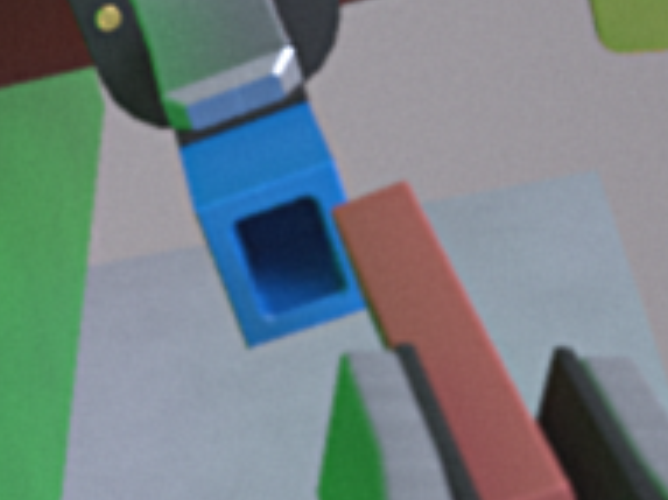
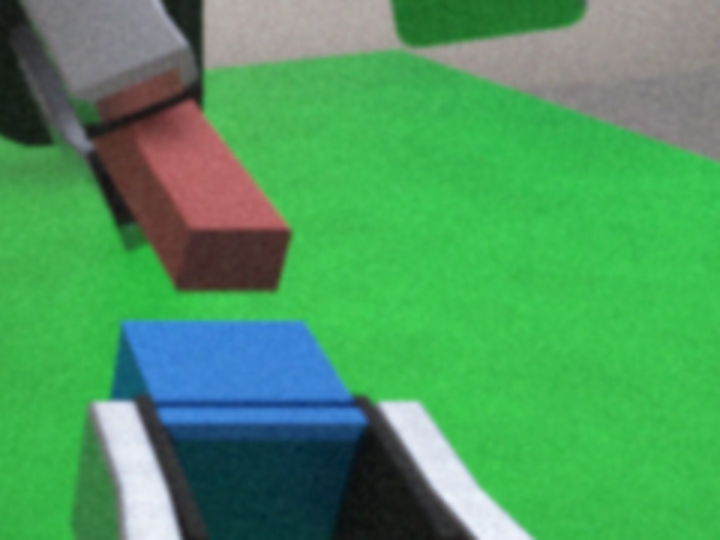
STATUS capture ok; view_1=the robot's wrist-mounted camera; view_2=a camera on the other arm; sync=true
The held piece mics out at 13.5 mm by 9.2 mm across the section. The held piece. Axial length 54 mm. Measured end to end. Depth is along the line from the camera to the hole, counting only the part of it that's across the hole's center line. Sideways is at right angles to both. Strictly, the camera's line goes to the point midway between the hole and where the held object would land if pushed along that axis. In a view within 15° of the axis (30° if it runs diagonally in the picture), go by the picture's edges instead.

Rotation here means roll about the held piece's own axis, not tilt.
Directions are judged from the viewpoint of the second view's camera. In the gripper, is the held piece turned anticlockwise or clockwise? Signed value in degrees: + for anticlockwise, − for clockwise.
-26
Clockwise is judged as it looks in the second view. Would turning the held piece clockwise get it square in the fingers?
No
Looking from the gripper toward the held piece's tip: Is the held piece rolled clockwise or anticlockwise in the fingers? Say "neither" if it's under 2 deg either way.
Anticlockwise
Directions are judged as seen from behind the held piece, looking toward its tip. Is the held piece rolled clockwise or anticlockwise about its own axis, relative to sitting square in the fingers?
Anticlockwise
